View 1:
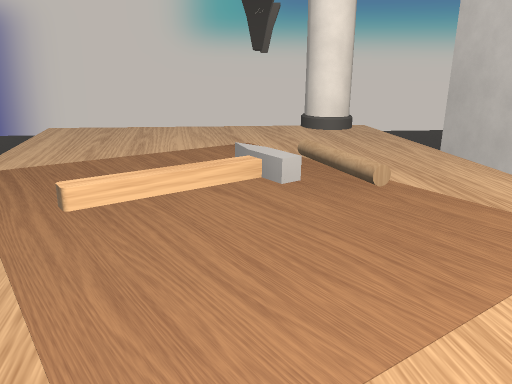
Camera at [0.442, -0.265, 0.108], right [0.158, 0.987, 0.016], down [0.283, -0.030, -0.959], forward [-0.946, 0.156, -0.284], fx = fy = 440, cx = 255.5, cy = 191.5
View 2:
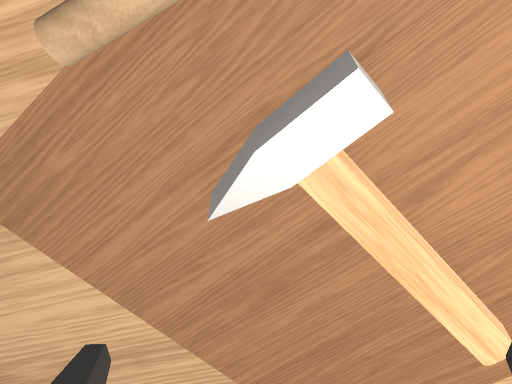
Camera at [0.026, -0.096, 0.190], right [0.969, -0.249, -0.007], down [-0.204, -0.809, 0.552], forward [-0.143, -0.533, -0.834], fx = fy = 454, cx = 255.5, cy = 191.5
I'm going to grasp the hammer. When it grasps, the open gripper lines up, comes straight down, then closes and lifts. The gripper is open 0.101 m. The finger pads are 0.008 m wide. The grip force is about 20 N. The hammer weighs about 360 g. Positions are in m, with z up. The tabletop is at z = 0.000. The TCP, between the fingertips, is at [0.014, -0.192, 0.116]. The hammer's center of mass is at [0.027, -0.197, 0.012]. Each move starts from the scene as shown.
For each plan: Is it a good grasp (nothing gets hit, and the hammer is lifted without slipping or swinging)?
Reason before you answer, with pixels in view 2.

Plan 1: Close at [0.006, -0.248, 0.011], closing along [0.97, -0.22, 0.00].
Open fingertips: [195, 248] and [392, 245]
Their height above the table: 0.011 m
Way in: a finger hits the hammer at [395, 249].
Answer: No.

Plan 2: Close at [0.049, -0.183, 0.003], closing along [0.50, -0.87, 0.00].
Open fingertips: [279, 21] and [421, 177]
Their height above the table: 0.003 m
Way in: clear.
The fingers overlap it by 0.020 m from their tips.
Width at the pads: 0.024 m
Once gripped, the pads press on it head-on.
Weight: about 360 g
Center of mass: [315, 153], 0.029 m horizontally from the middle of where it's gripped
The pads can hold that.
Answer: Yes.
